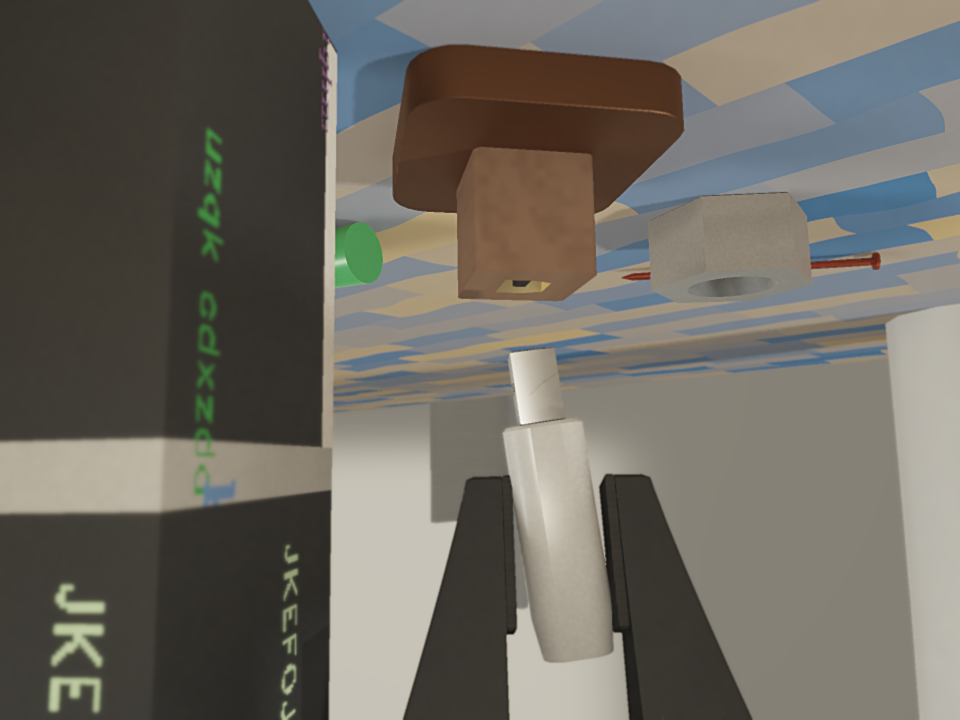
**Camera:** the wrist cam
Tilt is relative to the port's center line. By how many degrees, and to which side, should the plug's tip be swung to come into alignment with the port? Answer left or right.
7 degrees, right
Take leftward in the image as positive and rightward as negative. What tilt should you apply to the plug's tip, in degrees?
-7°
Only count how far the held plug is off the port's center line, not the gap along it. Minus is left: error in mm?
1 mm
